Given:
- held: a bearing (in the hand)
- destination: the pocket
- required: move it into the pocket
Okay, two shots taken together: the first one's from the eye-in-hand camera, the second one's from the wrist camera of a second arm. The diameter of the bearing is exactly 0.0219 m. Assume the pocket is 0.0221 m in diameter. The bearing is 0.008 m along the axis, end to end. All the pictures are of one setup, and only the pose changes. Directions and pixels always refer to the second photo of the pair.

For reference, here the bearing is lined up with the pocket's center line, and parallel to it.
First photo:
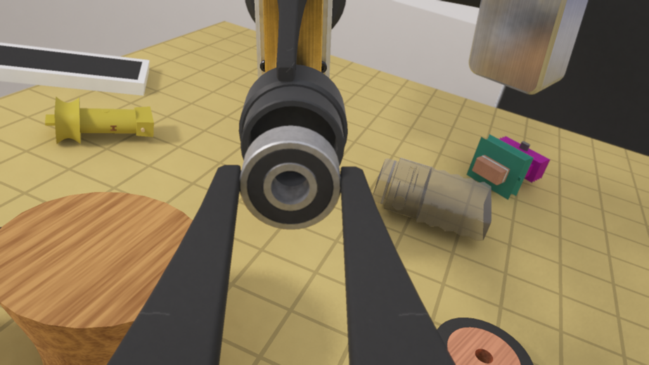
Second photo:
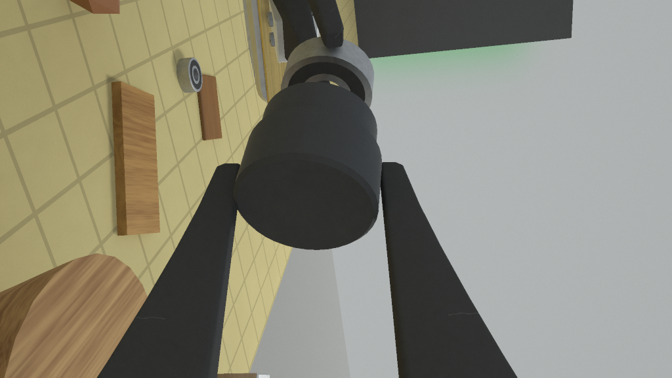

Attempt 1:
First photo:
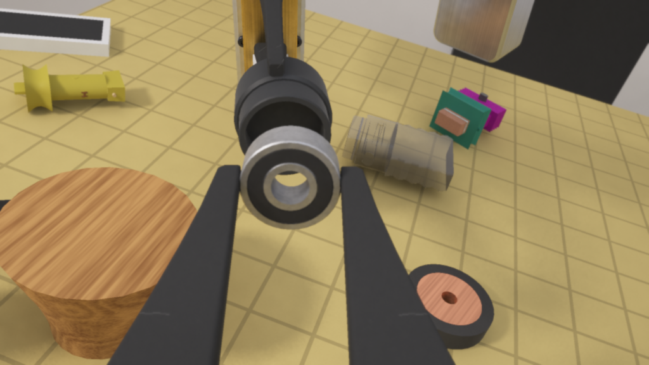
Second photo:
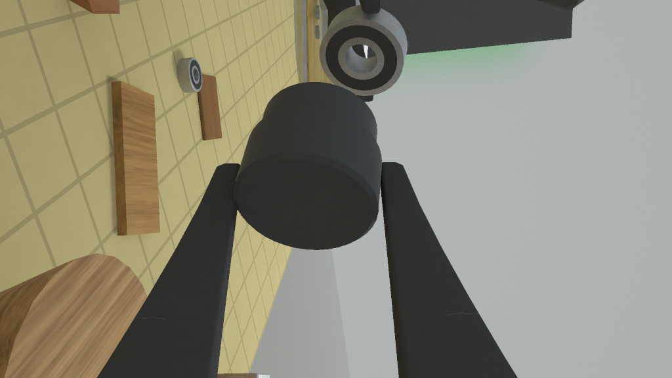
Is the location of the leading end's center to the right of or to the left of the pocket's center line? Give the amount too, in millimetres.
7 mm right

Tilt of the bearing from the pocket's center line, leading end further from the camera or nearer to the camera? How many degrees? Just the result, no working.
4.2° nearer

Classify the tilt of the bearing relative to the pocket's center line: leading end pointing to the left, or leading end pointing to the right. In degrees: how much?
6.7° left
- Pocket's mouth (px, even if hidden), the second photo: (320, 127)
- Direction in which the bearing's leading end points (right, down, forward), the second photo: [-0.21, 0.66, -0.72]
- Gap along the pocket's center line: 27 mm

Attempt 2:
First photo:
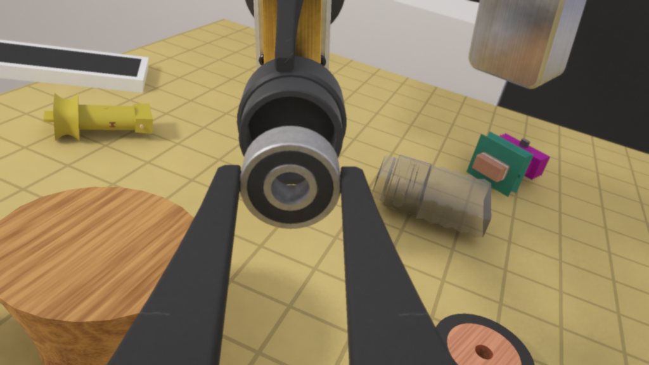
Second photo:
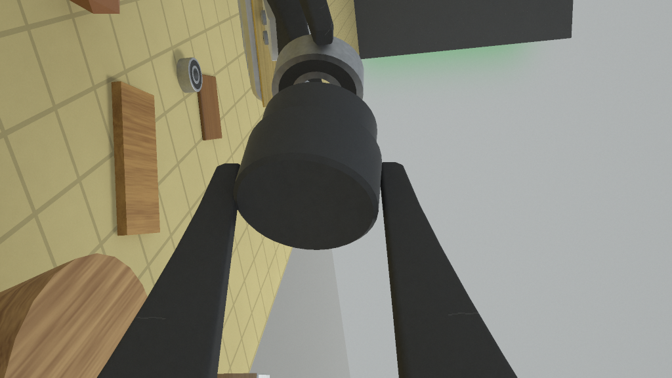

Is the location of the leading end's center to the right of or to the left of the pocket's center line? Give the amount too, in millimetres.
2 mm left

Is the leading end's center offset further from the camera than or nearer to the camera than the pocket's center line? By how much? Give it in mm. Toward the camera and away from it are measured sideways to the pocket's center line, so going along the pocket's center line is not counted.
0 mm

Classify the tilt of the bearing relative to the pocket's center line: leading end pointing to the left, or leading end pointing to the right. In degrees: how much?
3.1° right
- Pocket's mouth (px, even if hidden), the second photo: (320, 127)
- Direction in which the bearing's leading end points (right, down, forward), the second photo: [-0.05, 0.74, -0.67]
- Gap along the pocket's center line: 12 mm

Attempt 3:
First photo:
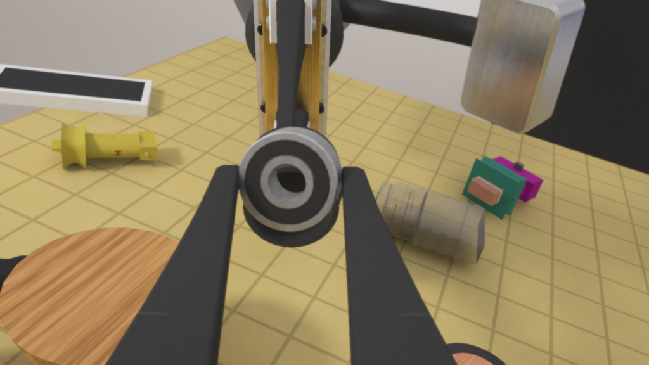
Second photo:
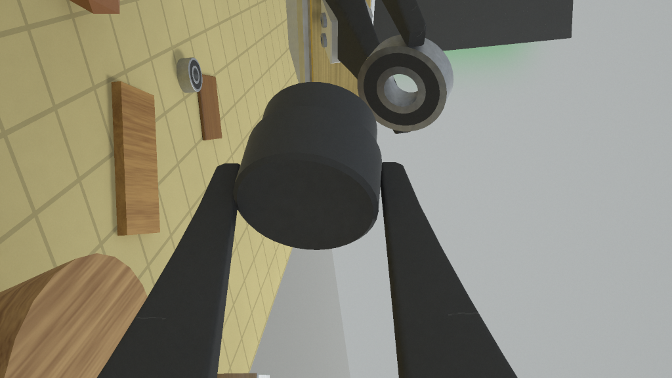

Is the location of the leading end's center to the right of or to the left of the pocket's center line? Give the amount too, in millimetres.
17 mm right

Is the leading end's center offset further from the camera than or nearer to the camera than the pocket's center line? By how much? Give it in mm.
2 mm nearer

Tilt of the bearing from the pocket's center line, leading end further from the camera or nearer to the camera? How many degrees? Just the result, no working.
10.3° nearer

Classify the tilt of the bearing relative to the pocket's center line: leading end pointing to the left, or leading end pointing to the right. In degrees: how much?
15.6° left
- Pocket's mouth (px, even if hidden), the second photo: (320, 127)
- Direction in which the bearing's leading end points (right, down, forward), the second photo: [-0.36, 0.55, -0.75]
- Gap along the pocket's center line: 14 mm

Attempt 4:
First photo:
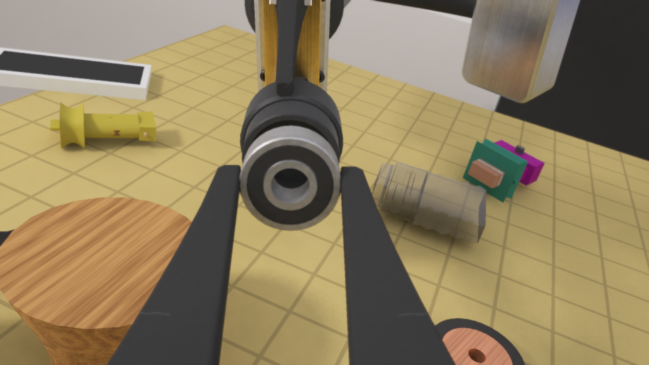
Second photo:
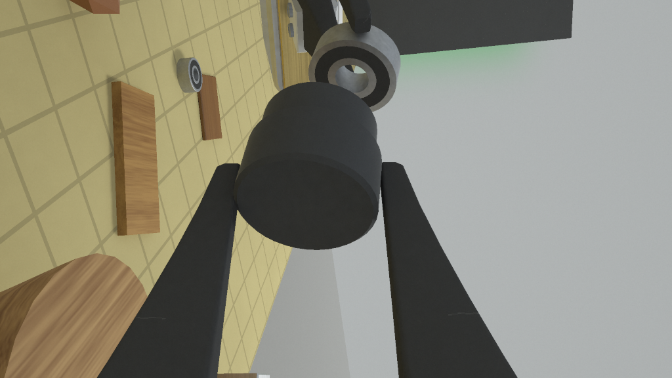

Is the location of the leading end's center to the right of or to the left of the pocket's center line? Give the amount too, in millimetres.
5 mm right

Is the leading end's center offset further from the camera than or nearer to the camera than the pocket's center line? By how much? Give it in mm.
1 mm nearer

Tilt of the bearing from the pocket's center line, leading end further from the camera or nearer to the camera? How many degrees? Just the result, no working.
0.9° further

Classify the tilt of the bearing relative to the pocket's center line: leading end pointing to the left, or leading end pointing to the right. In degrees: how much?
5.6° left
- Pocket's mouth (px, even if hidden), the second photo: (320, 127)
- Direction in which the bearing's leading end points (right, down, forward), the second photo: [-0.20, 0.73, -0.66]
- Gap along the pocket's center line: 18 mm
